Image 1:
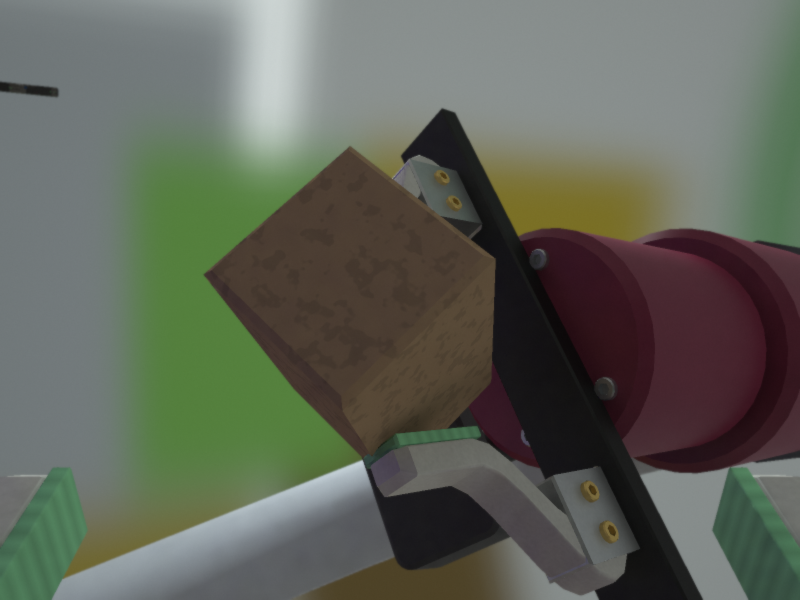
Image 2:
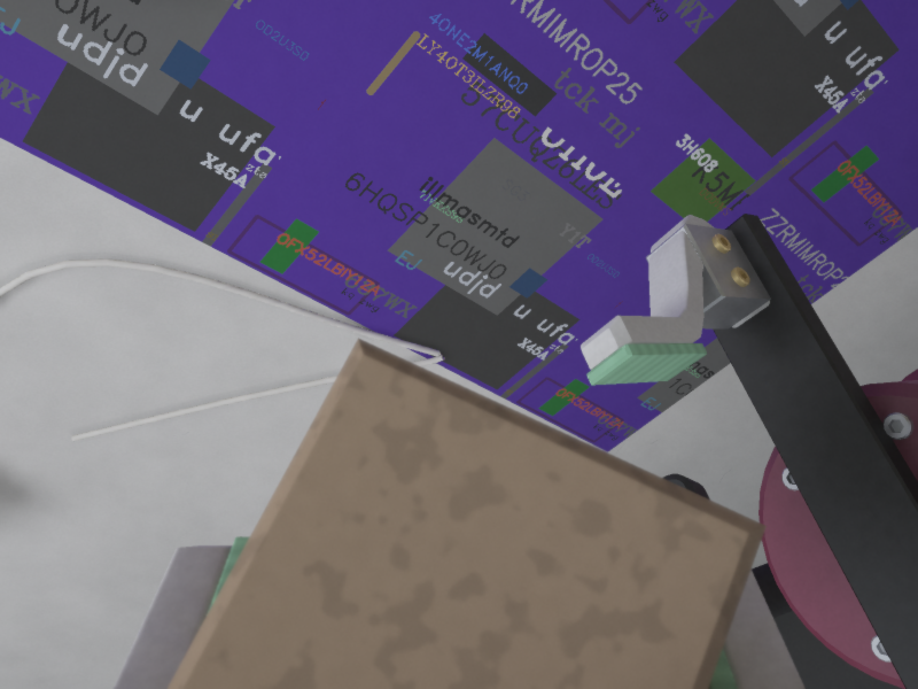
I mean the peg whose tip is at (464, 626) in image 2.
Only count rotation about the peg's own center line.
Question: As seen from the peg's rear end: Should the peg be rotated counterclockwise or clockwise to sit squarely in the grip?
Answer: Counterclockwise
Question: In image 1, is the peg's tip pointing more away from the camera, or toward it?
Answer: Toward
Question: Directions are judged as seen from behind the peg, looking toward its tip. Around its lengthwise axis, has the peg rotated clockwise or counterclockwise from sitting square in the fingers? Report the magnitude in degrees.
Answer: 26° clockwise
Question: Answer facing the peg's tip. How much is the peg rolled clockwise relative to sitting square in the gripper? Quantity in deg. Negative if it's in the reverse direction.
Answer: -26
